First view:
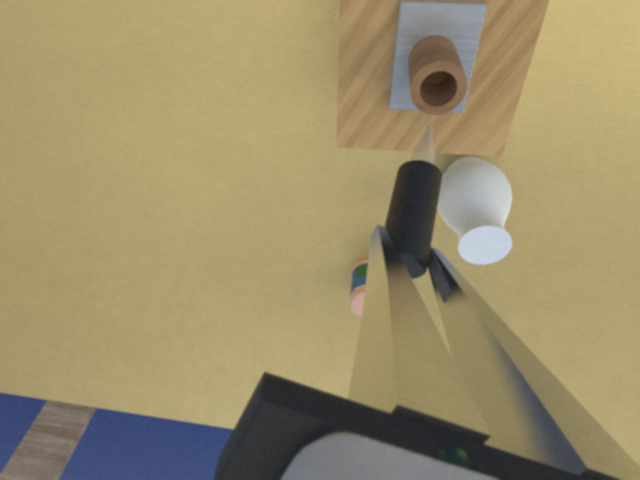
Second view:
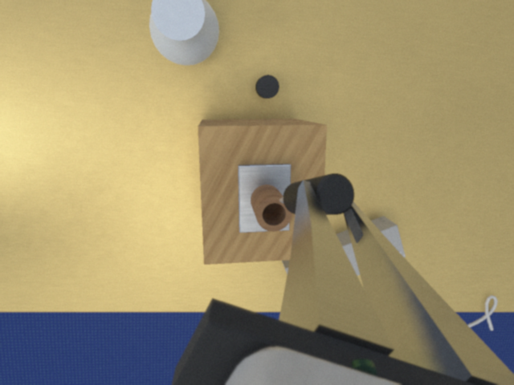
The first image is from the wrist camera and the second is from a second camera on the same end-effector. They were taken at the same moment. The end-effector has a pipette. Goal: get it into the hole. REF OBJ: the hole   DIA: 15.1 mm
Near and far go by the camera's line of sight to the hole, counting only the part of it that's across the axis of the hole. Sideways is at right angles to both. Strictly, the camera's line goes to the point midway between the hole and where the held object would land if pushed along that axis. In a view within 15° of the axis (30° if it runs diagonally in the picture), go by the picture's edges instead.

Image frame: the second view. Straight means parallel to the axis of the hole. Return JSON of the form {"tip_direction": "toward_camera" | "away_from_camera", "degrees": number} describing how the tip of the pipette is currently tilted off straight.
{"tip_direction": "away_from_camera", "degrees": 11}

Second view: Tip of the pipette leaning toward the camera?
No

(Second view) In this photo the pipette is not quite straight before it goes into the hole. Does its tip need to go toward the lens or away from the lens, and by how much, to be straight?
Toward the lens, 11°

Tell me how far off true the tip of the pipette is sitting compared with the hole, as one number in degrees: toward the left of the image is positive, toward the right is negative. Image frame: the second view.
17°

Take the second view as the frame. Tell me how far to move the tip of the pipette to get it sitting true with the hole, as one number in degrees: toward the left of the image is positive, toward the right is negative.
-17°

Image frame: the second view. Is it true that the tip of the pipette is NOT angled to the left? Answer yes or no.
no

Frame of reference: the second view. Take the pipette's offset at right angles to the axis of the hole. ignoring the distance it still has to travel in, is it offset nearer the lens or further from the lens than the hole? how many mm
nearer the lens, 9.1 mm

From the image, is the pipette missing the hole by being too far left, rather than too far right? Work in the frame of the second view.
No

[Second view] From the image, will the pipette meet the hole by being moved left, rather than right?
Yes
